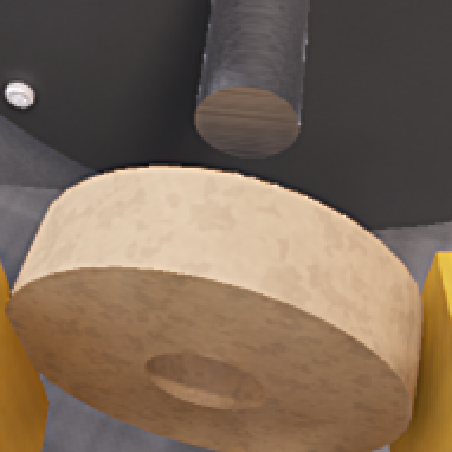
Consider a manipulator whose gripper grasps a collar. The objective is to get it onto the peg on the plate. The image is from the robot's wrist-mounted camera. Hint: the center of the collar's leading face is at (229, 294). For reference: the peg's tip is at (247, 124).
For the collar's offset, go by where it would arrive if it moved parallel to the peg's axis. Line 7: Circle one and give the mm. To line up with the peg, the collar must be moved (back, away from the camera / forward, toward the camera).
Forward, toward the camera, 3 mm

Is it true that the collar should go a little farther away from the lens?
No

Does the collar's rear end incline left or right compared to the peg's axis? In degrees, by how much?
Left, 8 degrees

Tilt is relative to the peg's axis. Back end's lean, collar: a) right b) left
b

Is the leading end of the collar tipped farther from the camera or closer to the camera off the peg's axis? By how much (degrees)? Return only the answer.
Farther, 2 degrees

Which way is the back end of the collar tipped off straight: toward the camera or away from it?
The back end is tipped toward the camera.
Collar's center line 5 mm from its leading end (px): (215, 344)
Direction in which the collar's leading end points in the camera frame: [0.22, -0.86, 0.47]
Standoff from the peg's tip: 16 mm
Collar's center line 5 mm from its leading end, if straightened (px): (223, 347)
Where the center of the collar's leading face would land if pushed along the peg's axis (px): (246, 146)
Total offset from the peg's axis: 3 mm
